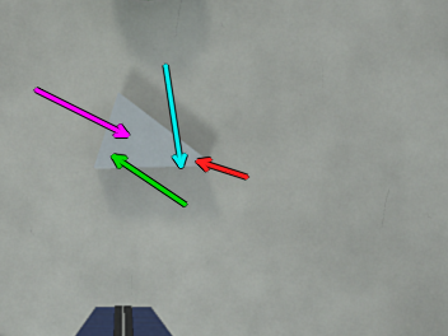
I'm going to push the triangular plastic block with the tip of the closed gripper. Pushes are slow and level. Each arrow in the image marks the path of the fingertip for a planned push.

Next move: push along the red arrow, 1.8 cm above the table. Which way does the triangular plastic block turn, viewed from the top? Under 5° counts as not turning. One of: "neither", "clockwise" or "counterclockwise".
neither
